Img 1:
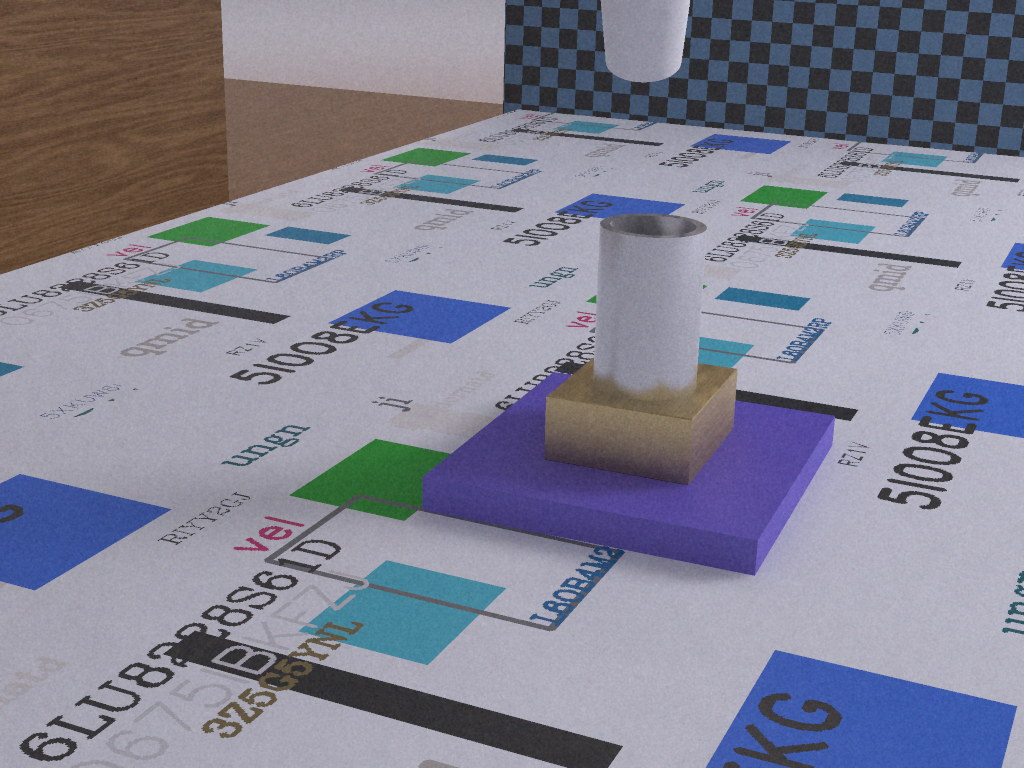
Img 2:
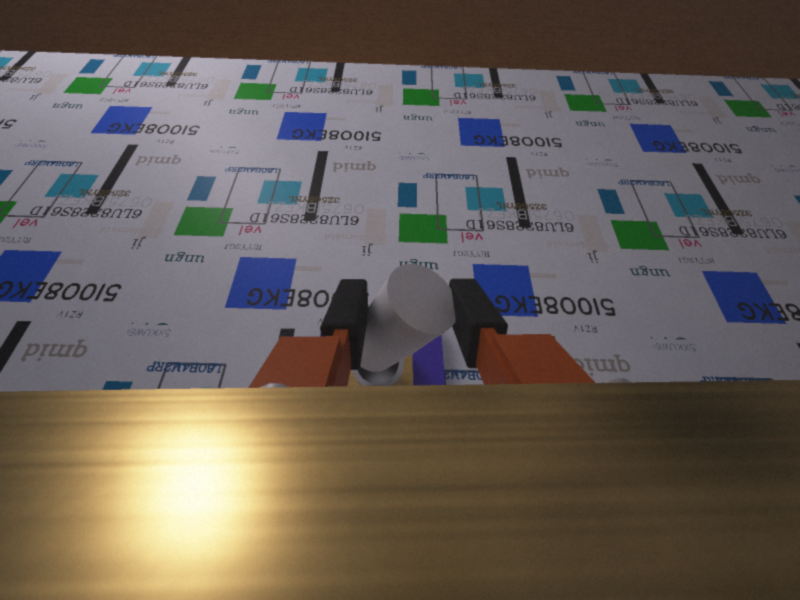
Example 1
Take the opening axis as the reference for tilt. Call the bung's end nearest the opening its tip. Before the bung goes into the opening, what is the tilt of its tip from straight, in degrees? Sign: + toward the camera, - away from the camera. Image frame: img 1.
-26°
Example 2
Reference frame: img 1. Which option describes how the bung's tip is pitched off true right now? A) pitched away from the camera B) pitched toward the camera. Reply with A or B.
A
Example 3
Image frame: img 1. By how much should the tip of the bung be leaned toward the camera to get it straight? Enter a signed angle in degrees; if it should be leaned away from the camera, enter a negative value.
26°
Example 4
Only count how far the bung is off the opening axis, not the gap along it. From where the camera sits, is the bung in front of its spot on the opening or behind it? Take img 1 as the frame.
behind
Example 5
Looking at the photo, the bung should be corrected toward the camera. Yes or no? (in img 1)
Yes
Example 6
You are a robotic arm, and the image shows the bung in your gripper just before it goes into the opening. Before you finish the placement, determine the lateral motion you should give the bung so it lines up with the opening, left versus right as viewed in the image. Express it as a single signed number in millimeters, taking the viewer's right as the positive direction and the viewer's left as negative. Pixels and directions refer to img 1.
+5.0 mm
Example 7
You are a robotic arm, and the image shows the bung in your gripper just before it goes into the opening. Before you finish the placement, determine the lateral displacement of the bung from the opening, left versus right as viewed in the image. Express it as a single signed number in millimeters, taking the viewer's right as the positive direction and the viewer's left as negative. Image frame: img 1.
-5.0 mm
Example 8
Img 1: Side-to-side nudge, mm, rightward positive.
5.0 mm
